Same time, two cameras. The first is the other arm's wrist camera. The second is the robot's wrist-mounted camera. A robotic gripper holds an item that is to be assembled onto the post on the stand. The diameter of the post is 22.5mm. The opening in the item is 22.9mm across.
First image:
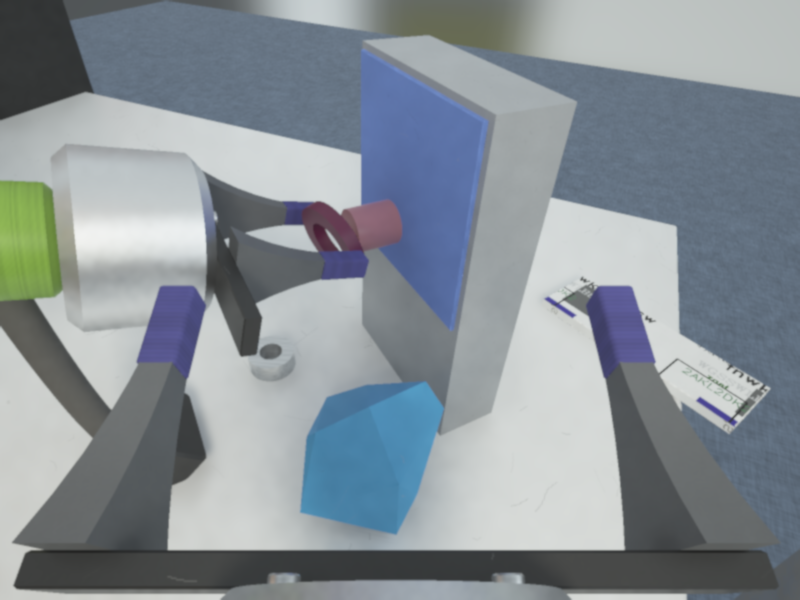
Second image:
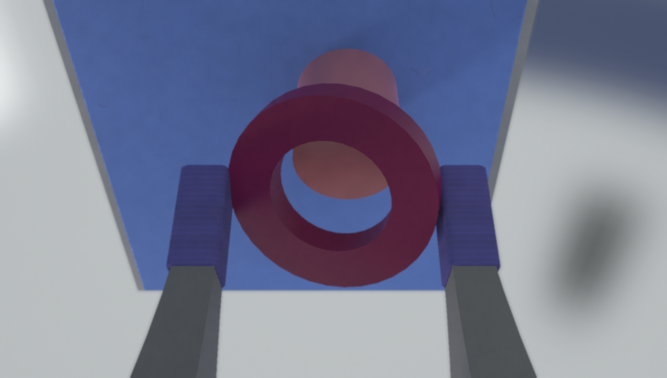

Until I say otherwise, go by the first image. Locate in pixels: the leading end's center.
(338, 236)
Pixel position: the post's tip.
(349, 231)
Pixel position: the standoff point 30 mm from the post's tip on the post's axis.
(291, 245)
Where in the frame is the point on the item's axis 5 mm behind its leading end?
(330, 242)
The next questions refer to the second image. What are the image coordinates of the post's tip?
(348, 158)
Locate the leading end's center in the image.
(337, 182)
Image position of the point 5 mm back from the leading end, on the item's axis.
(331, 194)
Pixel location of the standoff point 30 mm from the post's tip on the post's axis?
(351, 276)
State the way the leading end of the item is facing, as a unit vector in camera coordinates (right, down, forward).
[0.24, -0.46, 0.85]
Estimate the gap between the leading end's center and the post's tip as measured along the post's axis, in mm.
6.8
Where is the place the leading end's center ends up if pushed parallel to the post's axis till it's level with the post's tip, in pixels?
(337, 159)
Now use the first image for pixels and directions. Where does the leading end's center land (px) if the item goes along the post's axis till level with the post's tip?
(351, 233)
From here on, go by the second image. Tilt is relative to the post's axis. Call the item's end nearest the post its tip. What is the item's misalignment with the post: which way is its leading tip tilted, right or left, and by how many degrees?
Right, 13 degrees
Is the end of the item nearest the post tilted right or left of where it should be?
right
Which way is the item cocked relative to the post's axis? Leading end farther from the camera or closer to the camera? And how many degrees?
15° farther
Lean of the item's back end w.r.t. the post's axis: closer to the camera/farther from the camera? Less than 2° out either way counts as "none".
closer
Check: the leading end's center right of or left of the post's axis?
left
